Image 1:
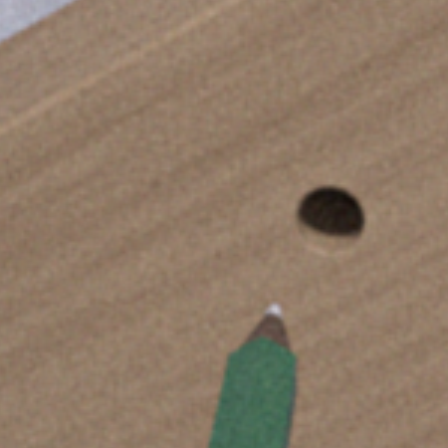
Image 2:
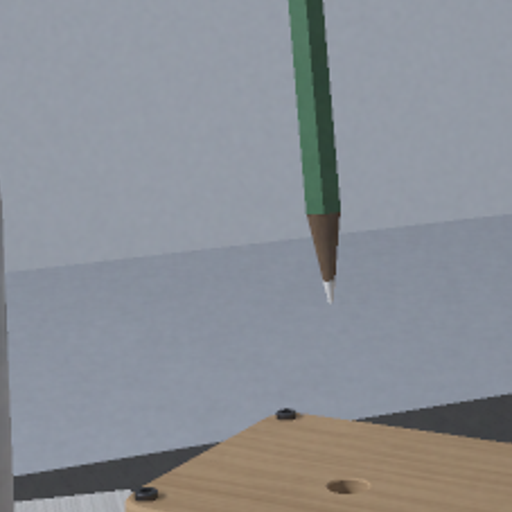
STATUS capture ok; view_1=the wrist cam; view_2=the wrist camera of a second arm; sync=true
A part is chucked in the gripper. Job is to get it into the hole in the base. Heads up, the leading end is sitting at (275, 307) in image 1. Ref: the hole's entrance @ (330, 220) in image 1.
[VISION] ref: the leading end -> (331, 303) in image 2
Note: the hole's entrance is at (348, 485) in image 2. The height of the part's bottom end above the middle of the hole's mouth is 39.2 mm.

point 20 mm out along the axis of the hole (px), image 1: (313, 276)
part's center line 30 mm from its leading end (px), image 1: (255, 414)
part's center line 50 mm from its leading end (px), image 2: (310, 63)
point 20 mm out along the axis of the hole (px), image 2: (343, 390)
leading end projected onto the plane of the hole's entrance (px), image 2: (341, 492)
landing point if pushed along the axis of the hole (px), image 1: (311, 194)
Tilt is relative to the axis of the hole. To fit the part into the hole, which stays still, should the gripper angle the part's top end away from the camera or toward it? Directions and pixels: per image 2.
Angle the top end 2 degrees toward the camera.
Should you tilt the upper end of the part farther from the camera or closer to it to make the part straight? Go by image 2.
closer
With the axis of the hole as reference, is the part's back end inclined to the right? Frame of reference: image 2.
no
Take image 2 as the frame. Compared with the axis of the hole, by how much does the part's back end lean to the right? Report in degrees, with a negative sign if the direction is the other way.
-2
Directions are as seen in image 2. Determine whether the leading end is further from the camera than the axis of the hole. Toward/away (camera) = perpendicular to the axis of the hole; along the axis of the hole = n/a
no
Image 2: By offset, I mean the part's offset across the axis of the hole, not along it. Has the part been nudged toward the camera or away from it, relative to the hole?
Toward it
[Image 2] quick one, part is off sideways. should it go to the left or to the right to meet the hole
to the right
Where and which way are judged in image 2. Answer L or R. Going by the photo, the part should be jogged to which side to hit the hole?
R
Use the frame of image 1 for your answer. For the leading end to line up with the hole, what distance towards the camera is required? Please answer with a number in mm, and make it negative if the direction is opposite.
-3
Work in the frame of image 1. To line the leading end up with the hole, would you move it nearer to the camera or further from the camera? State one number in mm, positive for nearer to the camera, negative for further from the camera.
-3
